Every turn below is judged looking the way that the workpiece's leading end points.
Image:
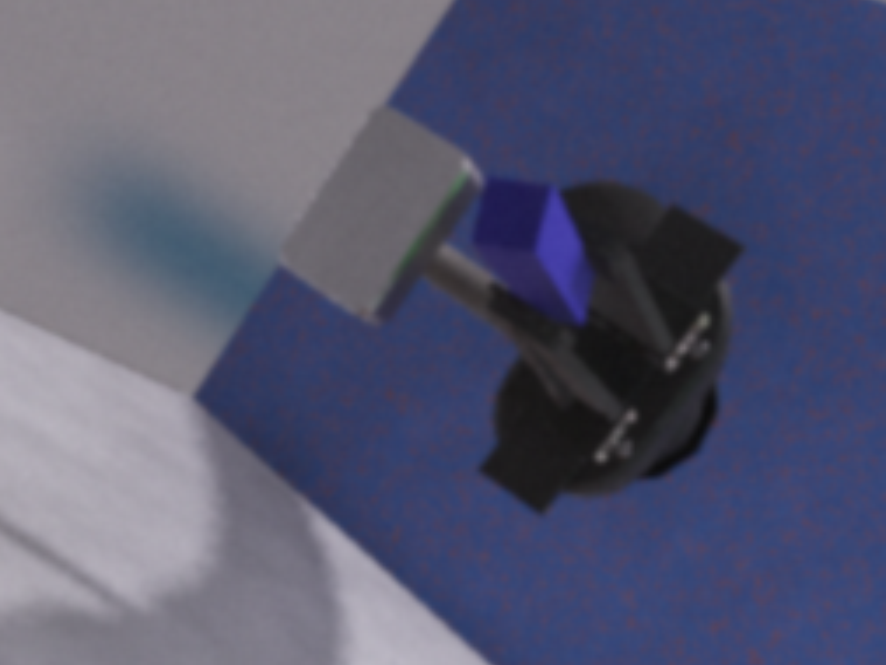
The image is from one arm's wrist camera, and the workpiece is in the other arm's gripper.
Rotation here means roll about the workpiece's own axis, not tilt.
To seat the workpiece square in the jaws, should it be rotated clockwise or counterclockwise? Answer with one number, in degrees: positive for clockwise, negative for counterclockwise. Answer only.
-22.7
